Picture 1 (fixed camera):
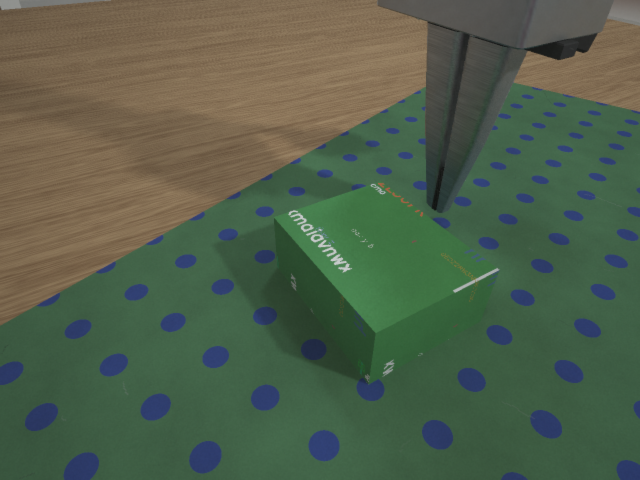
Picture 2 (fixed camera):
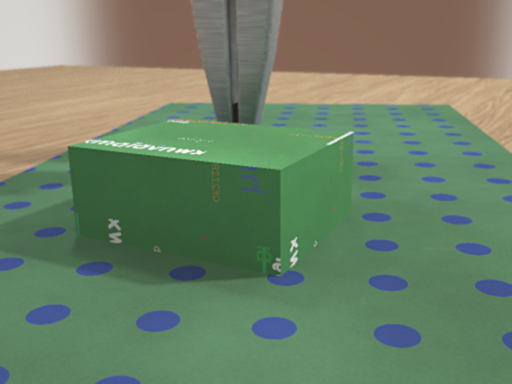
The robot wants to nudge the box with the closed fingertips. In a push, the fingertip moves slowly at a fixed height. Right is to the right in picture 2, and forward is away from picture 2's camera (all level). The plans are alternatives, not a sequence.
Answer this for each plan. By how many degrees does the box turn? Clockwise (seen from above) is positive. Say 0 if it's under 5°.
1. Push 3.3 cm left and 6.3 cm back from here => -28
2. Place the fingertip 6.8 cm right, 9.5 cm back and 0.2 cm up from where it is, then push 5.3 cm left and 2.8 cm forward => -21
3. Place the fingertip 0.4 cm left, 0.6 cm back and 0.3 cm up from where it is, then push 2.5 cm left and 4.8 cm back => -20
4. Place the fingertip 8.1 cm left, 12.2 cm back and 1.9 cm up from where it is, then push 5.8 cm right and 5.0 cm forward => 18
